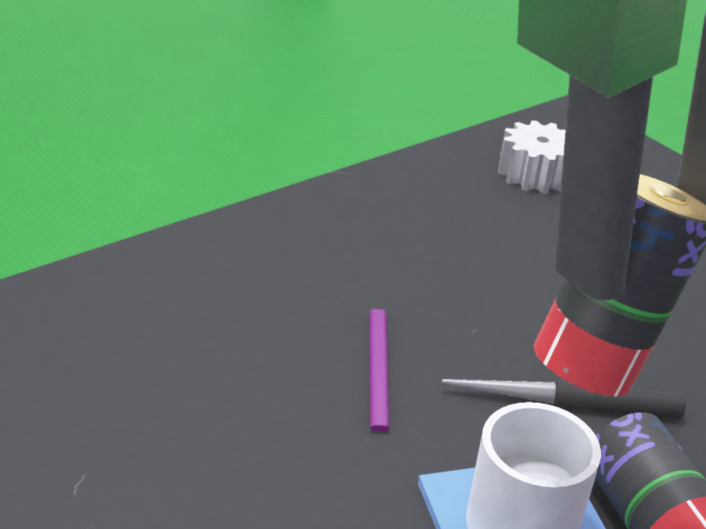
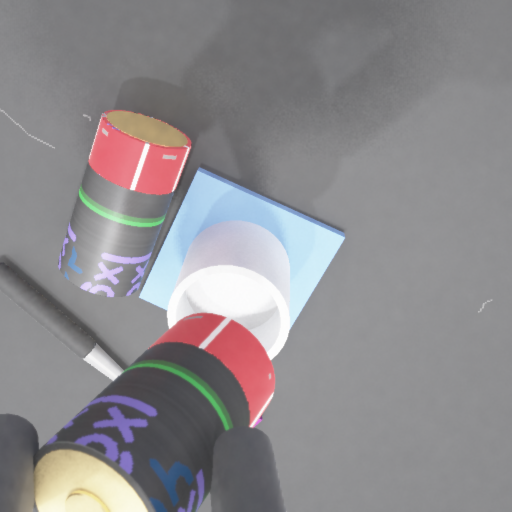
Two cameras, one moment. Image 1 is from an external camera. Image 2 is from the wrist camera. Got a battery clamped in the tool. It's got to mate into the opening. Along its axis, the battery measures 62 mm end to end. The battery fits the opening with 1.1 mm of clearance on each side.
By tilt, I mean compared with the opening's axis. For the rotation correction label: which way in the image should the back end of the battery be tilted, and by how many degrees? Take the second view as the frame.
Right, 19°
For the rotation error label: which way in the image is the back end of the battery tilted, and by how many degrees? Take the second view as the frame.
Left, 19°
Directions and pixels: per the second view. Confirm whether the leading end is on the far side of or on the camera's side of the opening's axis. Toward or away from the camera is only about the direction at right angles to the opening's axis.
Camera's side
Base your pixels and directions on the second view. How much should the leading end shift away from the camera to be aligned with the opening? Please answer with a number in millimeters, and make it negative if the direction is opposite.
8.5
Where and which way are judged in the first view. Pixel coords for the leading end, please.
(582, 366)
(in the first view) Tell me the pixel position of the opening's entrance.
(541, 443)
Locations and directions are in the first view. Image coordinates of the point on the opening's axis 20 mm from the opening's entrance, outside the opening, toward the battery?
(552, 399)
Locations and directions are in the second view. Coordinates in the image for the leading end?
(217, 367)
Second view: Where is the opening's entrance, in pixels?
(227, 320)
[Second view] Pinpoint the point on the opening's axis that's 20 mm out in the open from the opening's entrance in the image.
(221, 352)
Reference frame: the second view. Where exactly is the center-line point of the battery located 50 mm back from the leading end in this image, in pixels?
(120, 480)
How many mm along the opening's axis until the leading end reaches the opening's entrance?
41.0 mm
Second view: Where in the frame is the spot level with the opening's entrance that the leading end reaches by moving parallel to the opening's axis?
(229, 298)
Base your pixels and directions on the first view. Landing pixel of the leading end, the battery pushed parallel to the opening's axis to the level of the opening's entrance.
(558, 458)
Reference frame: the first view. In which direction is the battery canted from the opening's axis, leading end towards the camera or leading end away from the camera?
Towards
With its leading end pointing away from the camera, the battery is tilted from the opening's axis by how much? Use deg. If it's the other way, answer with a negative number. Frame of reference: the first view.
-15
